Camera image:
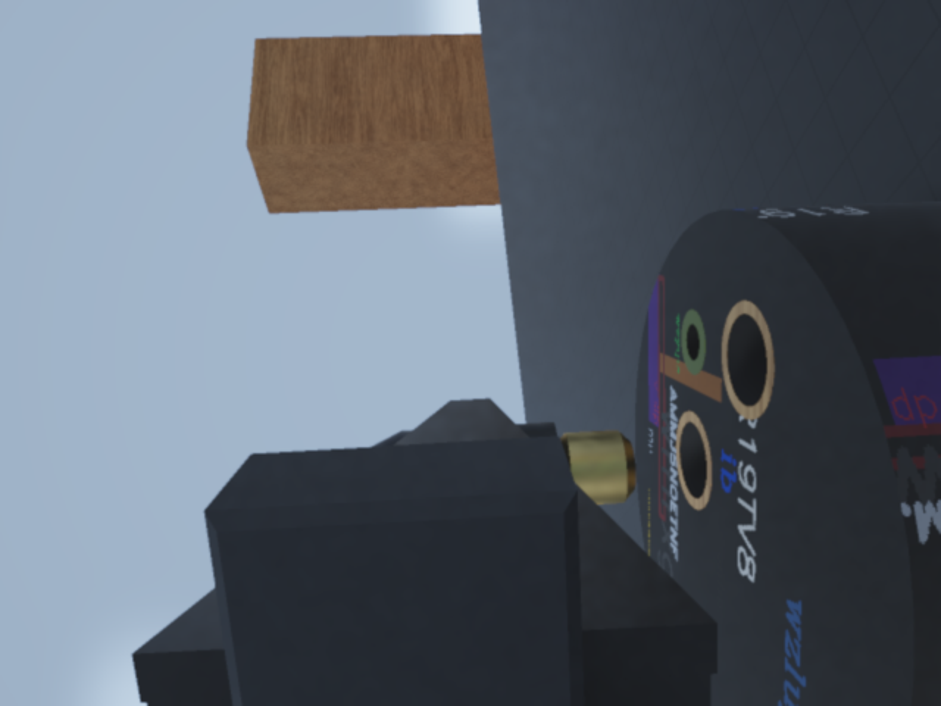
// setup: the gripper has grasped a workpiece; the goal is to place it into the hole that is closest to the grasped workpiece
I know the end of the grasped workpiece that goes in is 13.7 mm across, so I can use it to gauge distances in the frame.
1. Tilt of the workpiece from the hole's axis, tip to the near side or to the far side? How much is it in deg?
5 degrees to the near side

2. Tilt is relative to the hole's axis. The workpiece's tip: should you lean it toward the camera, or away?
away

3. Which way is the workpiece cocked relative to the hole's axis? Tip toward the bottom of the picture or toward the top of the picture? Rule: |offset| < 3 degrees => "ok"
ok

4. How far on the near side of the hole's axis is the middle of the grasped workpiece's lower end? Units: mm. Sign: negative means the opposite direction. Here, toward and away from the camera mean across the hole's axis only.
-1
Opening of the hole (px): (692, 460)
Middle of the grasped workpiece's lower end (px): (630, 465)
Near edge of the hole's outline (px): (707, 459)
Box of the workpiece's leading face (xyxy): [625, 440, 636, 491]
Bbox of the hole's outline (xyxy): [679, 421, 707, 498]
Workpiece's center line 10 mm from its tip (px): (577, 468)
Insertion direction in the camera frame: [1.00, -0.05, 0.06]
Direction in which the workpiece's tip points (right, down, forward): [1.00, -0.06, -0.02]
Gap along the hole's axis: 12 mm
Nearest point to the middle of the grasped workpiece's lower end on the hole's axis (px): (632, 463)
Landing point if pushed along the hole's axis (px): (690, 461)
